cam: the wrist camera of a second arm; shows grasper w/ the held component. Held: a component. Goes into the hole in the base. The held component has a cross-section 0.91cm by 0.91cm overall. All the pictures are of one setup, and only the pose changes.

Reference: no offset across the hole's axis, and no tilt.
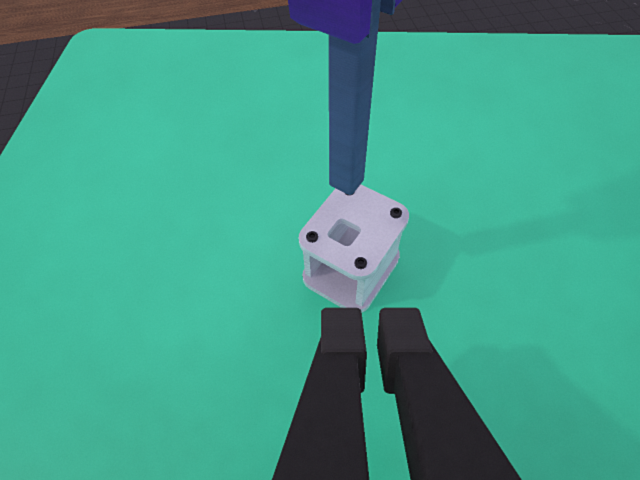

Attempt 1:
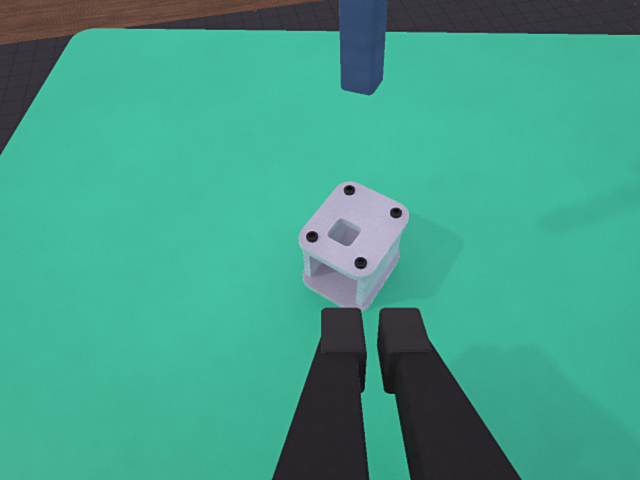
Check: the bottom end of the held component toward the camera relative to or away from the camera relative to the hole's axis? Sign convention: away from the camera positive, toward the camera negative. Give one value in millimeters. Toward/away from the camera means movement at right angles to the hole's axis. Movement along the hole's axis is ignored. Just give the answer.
1.8
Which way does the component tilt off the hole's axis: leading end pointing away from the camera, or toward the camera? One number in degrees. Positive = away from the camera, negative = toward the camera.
-5.9

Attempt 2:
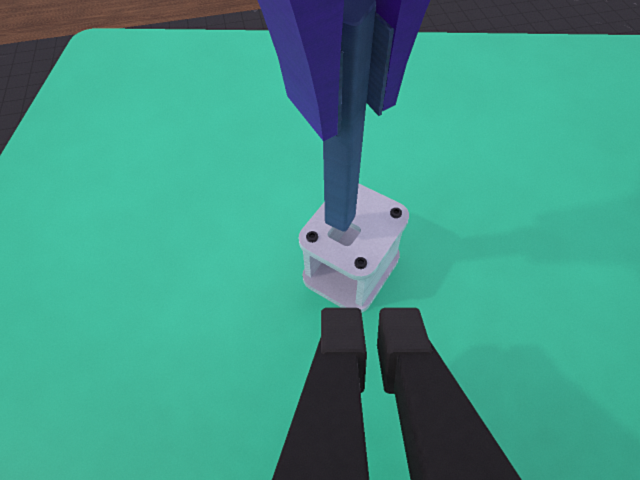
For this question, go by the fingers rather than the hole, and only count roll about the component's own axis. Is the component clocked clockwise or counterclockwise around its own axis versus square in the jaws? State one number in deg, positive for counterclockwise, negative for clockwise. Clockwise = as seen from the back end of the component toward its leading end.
29.6
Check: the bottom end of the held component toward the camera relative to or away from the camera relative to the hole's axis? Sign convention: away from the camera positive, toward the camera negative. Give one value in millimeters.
0.3
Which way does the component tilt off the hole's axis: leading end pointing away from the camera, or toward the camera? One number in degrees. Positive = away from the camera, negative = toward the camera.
6.2

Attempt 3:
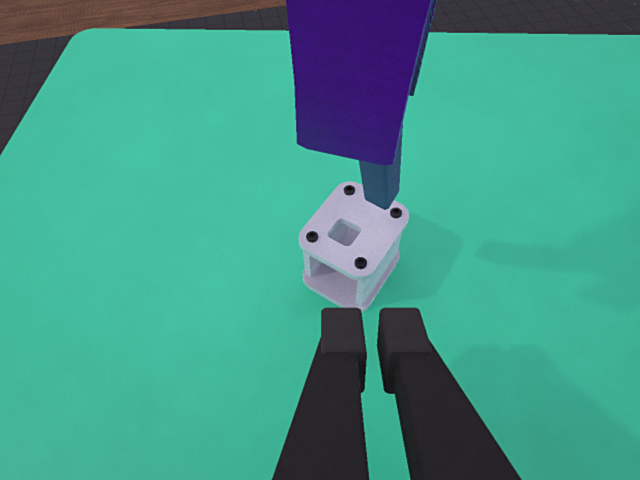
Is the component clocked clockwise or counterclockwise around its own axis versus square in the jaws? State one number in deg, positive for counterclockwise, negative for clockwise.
-17.9
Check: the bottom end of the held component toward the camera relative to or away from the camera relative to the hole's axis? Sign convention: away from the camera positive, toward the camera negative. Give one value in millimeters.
-1.2
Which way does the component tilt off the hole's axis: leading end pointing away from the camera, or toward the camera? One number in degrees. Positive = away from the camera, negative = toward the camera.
19.3

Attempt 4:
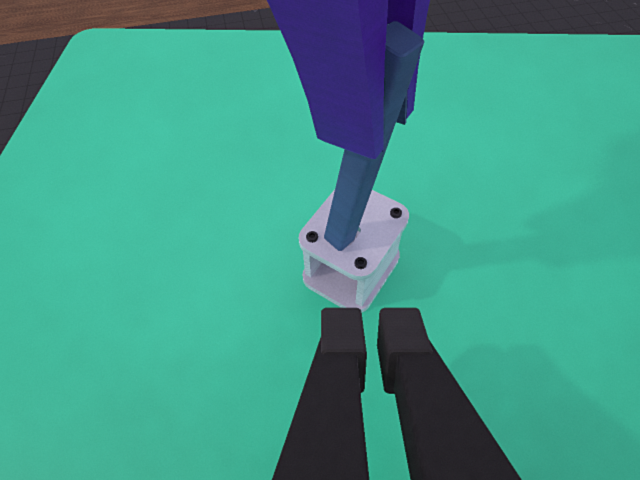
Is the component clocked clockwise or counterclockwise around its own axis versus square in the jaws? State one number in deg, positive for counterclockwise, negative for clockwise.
-10.2
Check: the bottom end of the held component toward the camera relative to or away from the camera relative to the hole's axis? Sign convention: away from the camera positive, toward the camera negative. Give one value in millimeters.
-3.6
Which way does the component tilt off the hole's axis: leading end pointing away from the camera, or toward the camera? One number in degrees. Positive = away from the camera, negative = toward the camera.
3.0

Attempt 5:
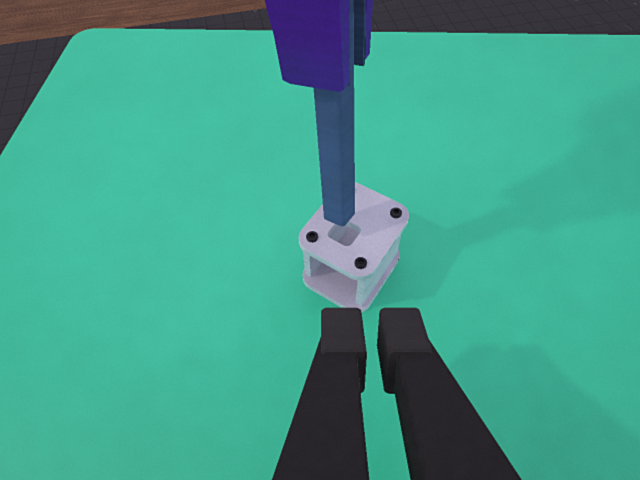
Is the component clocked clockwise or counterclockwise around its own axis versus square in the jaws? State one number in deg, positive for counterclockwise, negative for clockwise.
-10.4
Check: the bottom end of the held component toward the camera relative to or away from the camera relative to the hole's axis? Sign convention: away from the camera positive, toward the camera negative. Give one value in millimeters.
1.4
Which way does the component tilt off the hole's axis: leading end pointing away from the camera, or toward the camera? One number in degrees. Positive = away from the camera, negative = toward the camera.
-8.1

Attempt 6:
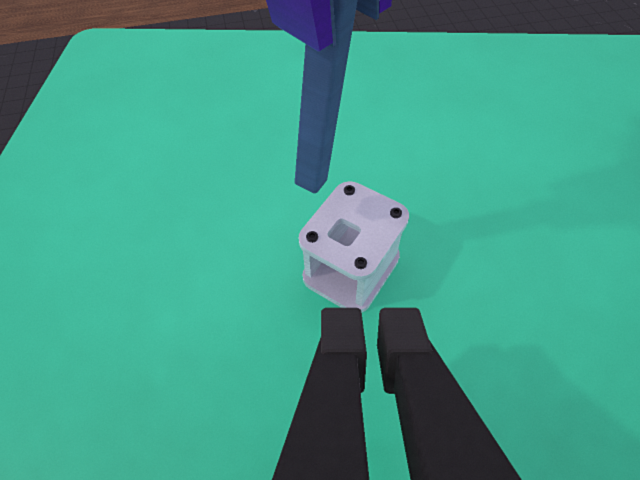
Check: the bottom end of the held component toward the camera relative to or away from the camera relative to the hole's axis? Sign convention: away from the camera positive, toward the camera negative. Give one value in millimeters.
5.4
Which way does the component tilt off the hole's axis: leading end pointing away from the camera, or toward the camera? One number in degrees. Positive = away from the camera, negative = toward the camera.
-0.9

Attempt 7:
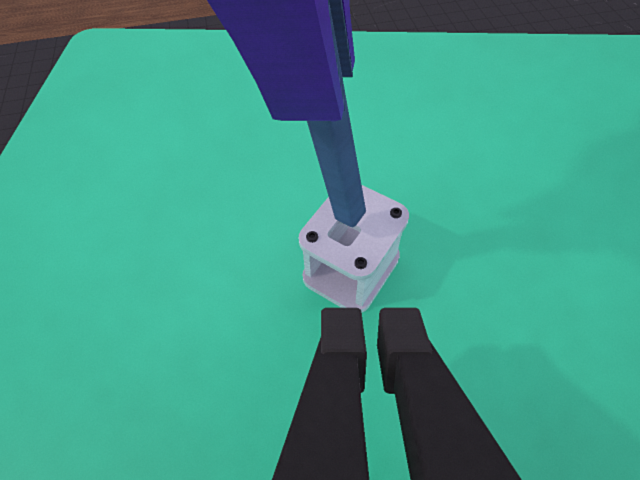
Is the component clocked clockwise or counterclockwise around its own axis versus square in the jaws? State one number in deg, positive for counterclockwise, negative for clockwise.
-24.2
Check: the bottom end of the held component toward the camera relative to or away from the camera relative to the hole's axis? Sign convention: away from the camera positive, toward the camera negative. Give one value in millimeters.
0.6
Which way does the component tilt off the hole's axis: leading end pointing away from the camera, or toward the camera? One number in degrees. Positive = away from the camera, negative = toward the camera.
3.1
